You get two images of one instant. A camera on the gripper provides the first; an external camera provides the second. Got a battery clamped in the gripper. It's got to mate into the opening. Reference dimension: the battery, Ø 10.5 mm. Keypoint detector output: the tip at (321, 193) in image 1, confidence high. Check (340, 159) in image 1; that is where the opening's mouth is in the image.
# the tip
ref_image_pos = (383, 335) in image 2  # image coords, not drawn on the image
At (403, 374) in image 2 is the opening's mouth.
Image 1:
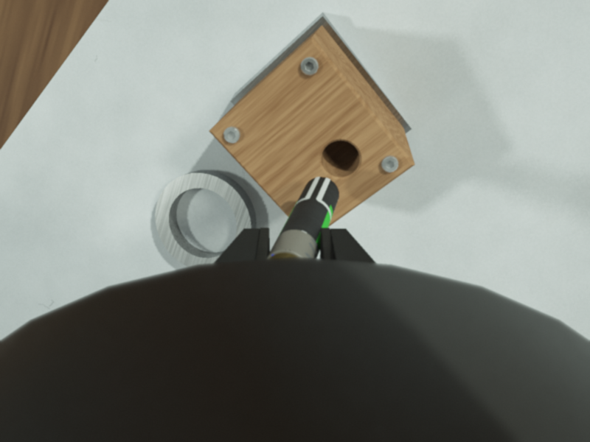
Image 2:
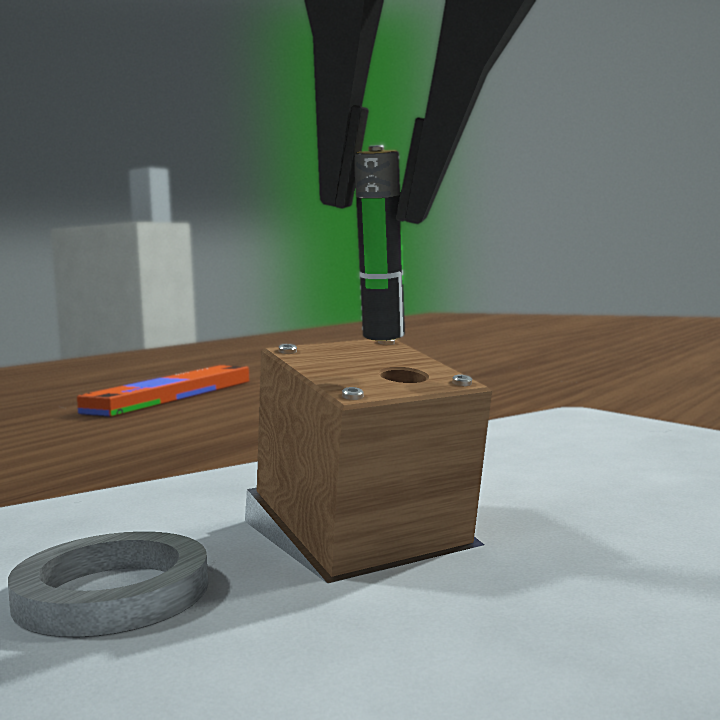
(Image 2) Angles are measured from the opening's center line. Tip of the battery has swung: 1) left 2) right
2
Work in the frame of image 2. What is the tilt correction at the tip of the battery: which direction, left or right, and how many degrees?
Left, 6.6°
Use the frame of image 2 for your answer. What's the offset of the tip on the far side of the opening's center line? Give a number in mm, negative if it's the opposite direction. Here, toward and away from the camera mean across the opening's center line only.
-5.8
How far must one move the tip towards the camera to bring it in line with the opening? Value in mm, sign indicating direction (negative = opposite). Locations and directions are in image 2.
-5.8
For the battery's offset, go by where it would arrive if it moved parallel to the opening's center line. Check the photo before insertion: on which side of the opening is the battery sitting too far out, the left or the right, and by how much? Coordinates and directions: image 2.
The left, 5.8 mm
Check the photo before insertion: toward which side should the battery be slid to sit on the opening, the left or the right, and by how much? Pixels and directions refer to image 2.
The right, 5.8 mm
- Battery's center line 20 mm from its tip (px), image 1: (308, 223)
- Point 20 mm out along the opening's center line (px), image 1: (338, 182)
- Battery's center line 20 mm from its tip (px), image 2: (380, 254)
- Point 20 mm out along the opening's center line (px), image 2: (410, 298)
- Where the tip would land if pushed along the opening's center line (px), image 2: (380, 379)
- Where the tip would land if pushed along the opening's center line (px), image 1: (324, 179)
